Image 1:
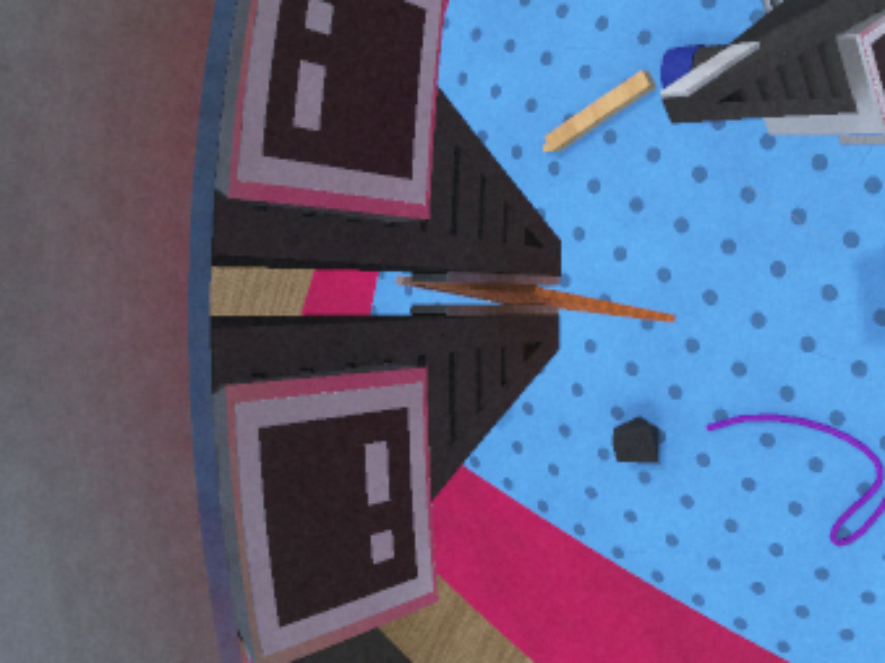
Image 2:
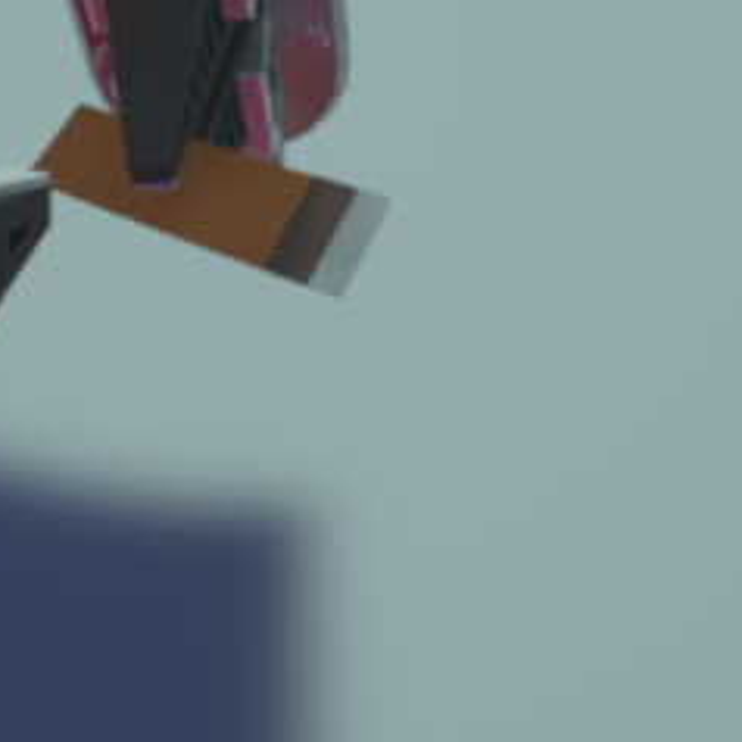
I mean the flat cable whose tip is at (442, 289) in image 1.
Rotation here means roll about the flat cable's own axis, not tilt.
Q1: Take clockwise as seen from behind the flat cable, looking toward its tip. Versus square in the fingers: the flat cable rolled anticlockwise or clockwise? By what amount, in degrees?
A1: 10 degrees clockwise
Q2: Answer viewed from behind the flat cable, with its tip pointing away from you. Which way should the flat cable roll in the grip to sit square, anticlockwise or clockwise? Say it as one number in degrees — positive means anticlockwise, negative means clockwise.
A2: 10
